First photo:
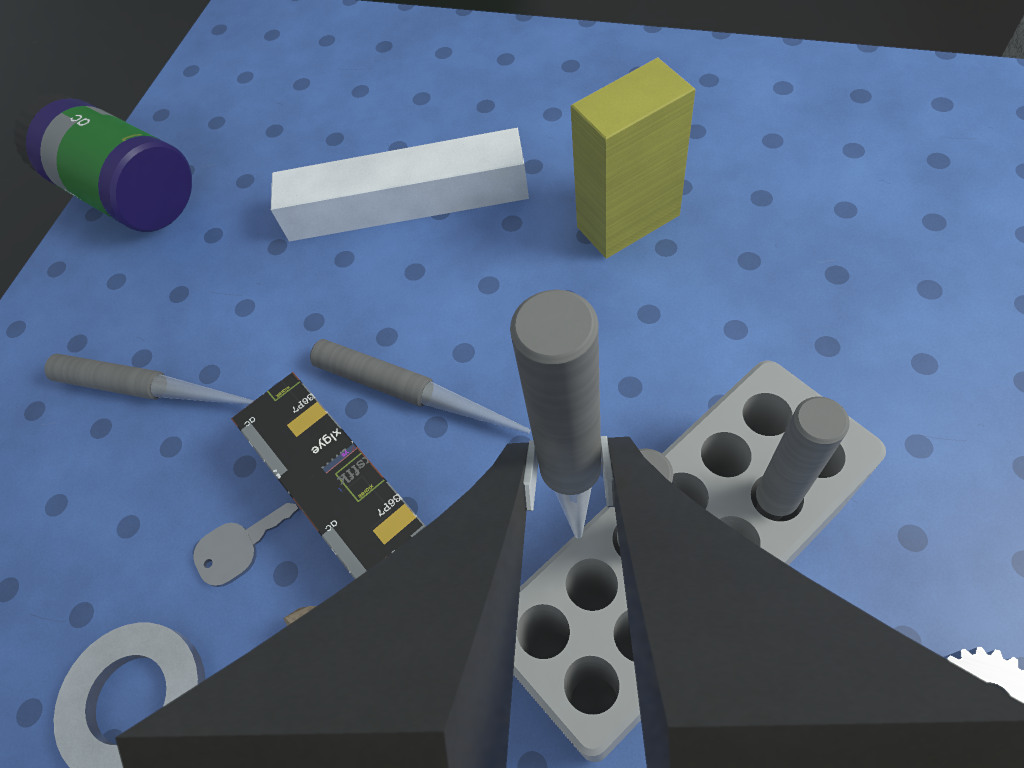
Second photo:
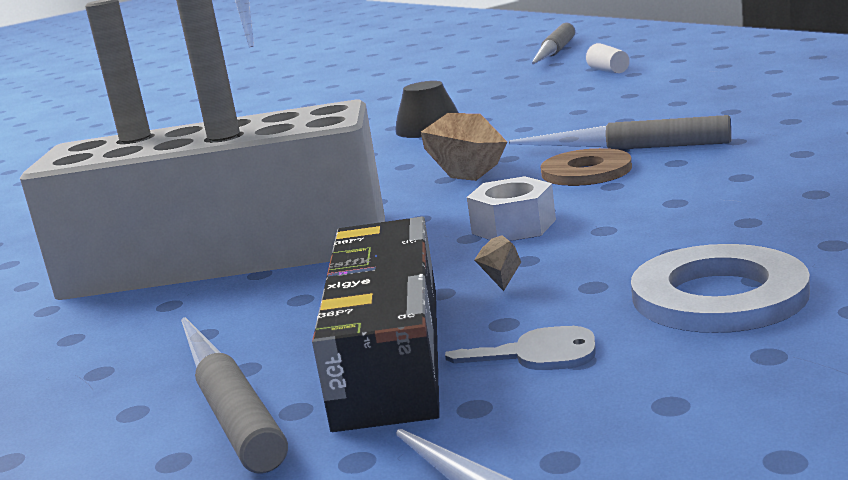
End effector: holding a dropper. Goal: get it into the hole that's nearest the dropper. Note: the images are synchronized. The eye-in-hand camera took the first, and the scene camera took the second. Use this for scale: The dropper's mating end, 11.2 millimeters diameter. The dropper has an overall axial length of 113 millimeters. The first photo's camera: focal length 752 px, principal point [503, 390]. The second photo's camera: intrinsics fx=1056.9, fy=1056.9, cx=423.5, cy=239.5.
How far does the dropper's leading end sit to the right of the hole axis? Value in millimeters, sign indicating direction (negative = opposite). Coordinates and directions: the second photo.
-3
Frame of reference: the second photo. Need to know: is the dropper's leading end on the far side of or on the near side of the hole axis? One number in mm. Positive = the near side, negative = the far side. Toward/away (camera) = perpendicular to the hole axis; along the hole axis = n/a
6
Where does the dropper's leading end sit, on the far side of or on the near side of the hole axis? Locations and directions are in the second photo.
near side
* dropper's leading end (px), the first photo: [578, 534]
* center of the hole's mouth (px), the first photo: [591, 584]
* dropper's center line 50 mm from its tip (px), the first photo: [570, 470]
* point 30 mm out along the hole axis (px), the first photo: [589, 559]
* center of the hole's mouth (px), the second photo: [274, 129]
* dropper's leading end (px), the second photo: [251, 46]
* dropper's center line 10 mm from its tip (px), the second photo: [246, 22]
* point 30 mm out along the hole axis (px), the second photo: [260, 59]
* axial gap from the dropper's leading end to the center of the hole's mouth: 37 mm
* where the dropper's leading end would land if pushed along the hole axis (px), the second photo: [269, 133]
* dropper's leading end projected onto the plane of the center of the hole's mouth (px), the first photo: [582, 567]
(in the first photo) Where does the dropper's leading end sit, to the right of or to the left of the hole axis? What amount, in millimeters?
left, 3 mm
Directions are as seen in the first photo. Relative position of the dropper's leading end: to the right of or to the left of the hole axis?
left
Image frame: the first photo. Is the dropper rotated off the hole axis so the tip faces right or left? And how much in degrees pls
0.0°
